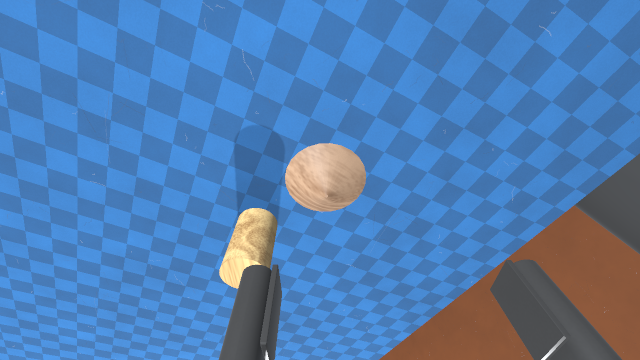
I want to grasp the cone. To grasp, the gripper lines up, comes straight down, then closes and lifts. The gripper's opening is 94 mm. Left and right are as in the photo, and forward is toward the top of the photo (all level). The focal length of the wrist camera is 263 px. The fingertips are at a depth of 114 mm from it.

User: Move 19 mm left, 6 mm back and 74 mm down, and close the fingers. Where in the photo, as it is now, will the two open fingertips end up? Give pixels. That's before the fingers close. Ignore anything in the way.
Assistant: [264, 191] and [402, 189]

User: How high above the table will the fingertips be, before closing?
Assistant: 12 mm

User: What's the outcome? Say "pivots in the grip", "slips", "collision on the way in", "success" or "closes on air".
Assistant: slips
